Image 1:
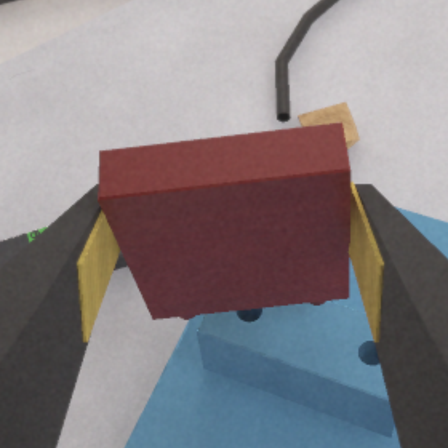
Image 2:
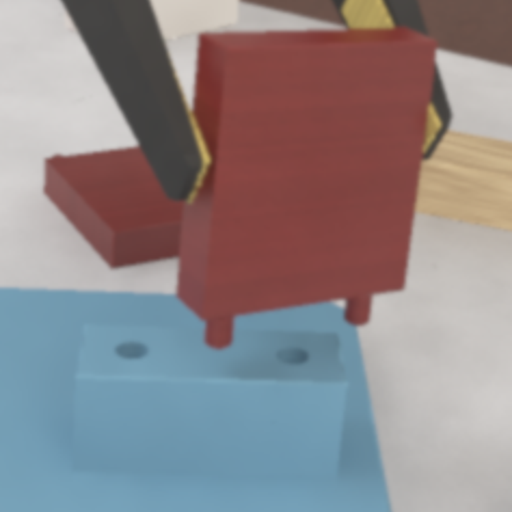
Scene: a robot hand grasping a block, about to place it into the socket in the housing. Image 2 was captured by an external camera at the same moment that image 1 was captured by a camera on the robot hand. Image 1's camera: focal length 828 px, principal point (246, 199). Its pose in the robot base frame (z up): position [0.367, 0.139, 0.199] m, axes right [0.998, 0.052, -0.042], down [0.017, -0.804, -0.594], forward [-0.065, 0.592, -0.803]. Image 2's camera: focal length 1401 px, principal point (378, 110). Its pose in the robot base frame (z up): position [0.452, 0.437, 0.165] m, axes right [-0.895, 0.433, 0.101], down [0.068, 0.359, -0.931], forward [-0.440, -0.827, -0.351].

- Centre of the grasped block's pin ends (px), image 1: (252, 303)
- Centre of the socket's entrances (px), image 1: (309, 331)
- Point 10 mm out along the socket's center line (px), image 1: (310, 309)
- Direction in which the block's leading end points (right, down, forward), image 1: [0.10, 0.54, 0.84]
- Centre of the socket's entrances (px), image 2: (213, 352)
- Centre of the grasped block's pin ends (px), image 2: (289, 332)
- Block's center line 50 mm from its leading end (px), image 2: (318, 71)
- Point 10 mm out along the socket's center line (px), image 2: (216, 305)
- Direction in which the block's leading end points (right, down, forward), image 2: [-0.12, 0.96, 0.27]
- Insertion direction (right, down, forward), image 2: [-0.10, 0.93, 0.35]
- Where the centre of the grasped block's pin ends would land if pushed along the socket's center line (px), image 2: (287, 354)
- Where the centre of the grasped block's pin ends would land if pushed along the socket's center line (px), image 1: (252, 313)
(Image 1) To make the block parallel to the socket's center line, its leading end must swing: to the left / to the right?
Left
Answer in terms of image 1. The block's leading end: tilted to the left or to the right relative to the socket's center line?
Right
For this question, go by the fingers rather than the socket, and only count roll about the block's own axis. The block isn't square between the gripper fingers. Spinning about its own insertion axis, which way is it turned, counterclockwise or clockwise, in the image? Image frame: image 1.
counterclockwise
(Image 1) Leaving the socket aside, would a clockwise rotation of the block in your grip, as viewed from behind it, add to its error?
No
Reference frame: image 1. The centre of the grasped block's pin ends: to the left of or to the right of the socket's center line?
Left
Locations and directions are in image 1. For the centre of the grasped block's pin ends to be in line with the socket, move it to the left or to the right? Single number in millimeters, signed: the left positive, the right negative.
-13
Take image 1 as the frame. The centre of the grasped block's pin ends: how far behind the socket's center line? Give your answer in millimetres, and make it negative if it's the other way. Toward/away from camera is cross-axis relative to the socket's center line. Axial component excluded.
5
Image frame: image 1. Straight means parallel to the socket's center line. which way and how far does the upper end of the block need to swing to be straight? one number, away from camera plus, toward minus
+4°
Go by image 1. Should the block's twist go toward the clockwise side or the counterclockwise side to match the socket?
clockwise
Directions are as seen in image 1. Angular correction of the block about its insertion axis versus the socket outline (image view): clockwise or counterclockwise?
clockwise
